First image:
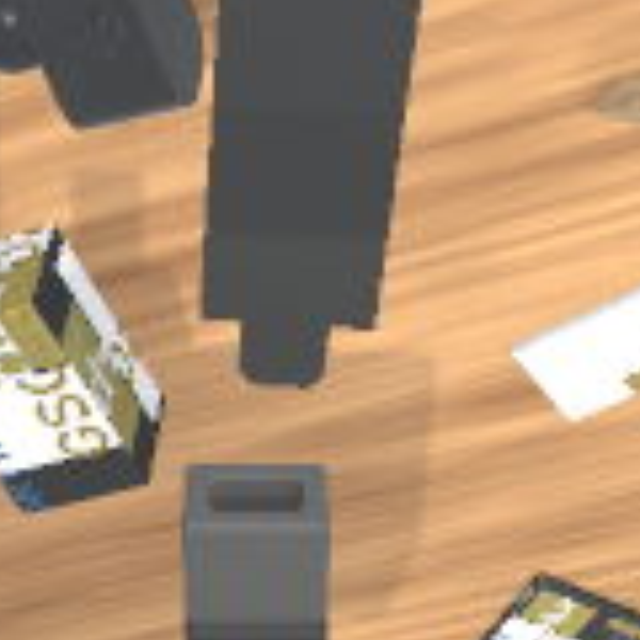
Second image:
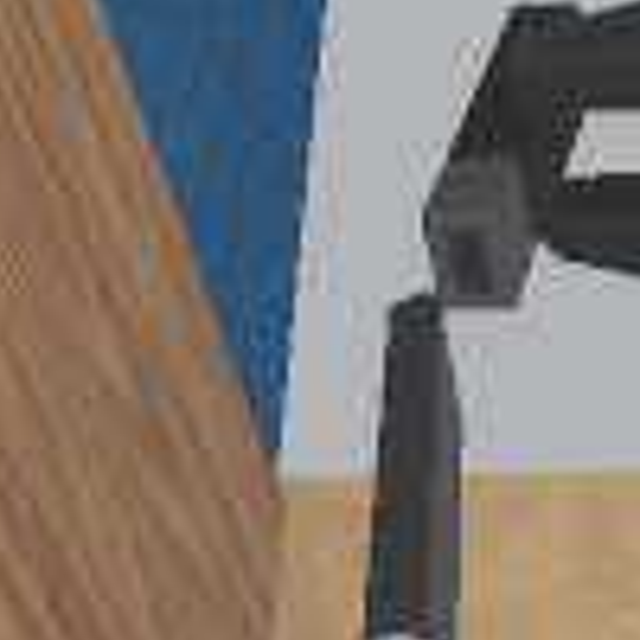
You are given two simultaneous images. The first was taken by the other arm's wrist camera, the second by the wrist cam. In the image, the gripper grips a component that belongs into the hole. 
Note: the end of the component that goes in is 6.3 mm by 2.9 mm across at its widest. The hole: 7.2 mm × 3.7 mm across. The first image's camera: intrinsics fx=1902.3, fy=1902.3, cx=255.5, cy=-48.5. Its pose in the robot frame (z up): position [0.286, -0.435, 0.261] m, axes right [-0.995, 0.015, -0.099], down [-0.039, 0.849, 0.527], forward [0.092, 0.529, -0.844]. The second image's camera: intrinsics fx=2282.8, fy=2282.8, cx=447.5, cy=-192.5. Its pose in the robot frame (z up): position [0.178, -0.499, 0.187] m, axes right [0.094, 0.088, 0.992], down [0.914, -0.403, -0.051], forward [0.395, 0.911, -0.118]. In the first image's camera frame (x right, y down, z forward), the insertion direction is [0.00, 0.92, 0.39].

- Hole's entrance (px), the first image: (255, 492)
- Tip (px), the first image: (280, 375)
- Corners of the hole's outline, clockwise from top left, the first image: (208, 476), (303, 476), (304, 509), (207, 509)
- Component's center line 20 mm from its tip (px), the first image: (300, 174)
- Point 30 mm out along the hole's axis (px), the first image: (255, 137)
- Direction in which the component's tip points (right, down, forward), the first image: [-0.06, 0.80, 0.60]
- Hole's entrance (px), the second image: (467, 264)
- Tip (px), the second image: (428, 314)
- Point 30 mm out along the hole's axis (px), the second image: (380, 484)
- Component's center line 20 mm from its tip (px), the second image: (422, 449)
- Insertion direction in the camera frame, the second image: [0.24, -0.41, 0.88]
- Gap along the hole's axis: 9.9 mm
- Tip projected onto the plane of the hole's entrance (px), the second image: (455, 248)
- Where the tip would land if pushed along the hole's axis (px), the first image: (279, 486)
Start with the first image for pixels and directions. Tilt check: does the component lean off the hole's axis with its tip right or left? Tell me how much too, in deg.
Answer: 4° left
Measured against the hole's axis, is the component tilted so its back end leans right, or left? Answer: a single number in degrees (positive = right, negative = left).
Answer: +4
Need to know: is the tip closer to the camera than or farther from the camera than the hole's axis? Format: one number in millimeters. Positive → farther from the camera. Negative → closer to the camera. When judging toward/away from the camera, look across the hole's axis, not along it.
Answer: +0.8
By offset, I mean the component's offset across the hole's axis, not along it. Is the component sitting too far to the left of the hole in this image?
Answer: No
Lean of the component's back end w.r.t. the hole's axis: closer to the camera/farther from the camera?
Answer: Closer
